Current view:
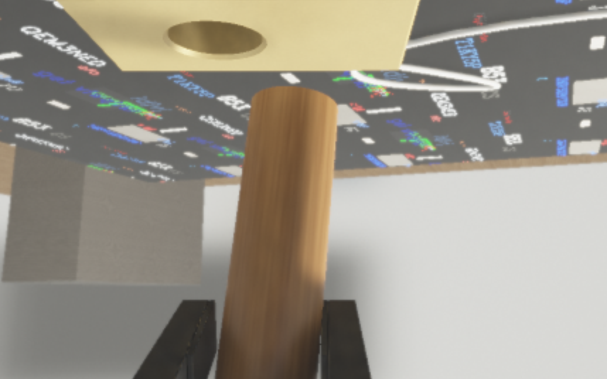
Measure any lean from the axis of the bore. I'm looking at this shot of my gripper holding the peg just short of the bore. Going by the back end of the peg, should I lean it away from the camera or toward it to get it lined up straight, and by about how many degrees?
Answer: Away from the camera, 10°
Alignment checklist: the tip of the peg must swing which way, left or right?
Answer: left
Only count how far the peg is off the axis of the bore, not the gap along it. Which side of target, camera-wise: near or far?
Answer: Far.
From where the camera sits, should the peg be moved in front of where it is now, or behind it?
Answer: in front
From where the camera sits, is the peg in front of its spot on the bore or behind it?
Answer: behind
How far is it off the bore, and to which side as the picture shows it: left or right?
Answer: 17.9 mm to the right
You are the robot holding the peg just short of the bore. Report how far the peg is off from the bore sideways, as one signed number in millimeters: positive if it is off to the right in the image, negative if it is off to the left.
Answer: +17.9 mm
